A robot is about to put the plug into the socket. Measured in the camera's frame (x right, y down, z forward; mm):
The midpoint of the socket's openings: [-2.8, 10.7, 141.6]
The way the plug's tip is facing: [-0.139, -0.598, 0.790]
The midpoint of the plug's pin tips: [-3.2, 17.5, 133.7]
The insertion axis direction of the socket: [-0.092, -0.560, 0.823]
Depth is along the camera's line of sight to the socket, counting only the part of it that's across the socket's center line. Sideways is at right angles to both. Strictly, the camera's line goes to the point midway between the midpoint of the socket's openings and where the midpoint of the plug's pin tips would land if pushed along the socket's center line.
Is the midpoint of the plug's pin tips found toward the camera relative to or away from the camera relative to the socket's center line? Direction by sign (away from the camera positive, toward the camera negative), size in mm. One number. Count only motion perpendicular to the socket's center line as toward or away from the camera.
1.1
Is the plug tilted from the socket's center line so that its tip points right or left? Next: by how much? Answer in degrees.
left, 2°
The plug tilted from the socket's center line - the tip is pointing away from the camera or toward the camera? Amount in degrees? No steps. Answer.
toward, 3°
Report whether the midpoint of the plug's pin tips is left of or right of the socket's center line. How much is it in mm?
left, 1.5 mm
